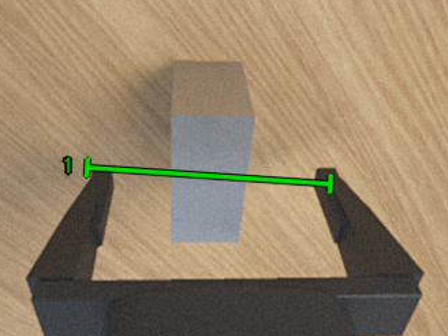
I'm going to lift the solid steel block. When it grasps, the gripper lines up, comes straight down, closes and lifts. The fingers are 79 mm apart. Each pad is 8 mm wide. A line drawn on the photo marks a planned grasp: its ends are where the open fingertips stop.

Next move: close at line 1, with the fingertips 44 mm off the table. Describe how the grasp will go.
The fingers miss it, and close on air.
